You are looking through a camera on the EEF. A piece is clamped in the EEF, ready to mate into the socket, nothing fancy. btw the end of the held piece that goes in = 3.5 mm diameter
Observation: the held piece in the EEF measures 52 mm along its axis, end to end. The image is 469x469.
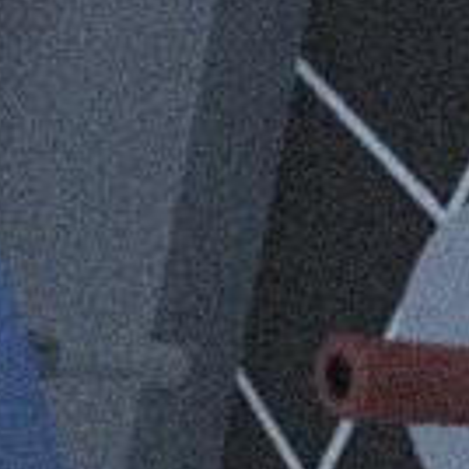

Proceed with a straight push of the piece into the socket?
Yes. It's lined up and straight, so push it straight in.
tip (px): (177, 365)
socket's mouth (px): (337, 377)
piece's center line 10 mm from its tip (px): (81, 358)
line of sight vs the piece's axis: 59°
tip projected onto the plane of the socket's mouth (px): (339, 376)
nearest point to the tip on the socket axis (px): (176, 365)
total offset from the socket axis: 0.2 mm
